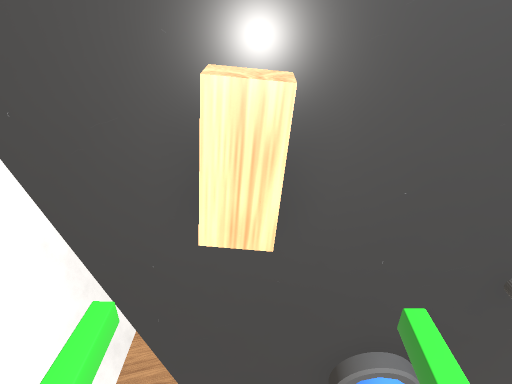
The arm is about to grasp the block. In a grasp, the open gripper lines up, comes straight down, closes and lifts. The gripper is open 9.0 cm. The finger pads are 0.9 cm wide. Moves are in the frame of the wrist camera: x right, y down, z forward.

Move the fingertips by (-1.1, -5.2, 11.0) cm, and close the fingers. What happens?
It's held firmly, and lifts cleanly.

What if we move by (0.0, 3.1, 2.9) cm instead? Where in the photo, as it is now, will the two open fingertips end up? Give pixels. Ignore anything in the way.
(146, 364) and (369, 370)

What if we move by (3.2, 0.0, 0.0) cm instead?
(218, 312) and (501, 318)

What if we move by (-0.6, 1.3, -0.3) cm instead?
(94, 355) and (384, 362)

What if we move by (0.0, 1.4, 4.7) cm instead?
(158, 306) and (356, 310)

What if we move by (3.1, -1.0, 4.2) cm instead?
(224, 255) and (430, 259)

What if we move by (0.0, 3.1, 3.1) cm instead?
(148, 361) and (369, 367)
